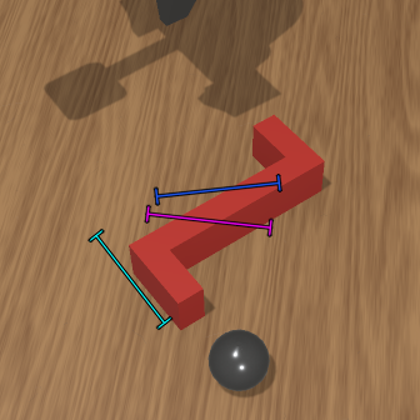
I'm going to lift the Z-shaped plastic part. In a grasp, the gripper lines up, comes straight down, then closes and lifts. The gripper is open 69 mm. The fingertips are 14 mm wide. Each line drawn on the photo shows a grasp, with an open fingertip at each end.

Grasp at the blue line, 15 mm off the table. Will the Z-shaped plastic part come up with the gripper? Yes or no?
No
